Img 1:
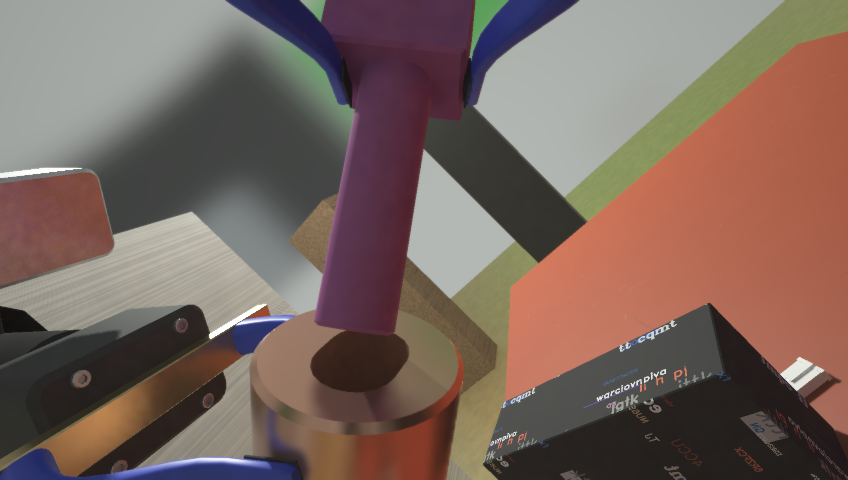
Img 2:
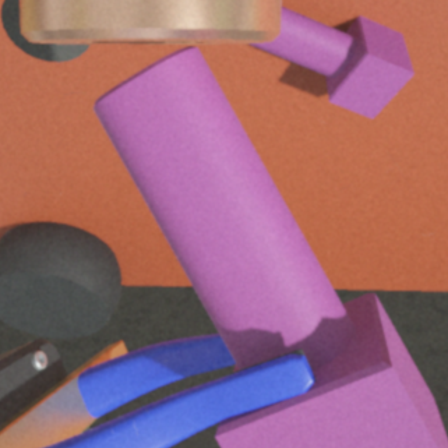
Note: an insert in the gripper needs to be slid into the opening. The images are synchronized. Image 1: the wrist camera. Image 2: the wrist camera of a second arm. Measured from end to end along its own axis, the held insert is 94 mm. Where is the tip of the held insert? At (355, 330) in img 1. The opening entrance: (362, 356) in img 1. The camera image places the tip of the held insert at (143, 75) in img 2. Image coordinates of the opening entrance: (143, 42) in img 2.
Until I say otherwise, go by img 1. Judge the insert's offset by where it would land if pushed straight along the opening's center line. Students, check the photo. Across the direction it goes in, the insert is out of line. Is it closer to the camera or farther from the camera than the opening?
Farther

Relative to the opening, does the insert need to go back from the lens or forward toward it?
Forward toward the lens, 0.9 mm.

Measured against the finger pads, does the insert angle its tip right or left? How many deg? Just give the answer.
9° left

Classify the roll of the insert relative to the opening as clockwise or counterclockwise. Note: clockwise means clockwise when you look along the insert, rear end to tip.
Counterclockwise

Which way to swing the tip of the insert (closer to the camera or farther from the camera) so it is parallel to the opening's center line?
Farther

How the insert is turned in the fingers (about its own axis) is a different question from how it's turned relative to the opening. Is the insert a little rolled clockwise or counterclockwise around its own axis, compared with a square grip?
Clockwise

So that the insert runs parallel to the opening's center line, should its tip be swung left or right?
Right
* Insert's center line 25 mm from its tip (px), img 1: (373, 229)
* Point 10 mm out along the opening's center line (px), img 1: (364, 320)
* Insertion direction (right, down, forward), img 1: [-0.11, 0.94, 0.33]
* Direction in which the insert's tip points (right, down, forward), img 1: [-0.15, 0.97, -0.19]
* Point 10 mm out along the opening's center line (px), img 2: (143, 91)
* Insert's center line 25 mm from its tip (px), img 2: (203, 182)
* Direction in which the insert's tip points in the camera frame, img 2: [-0.49, -0.87, -0.01]
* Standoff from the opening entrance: 6.6 mm
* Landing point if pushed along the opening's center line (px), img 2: (143, 42)
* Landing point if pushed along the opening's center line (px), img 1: (353, 353)
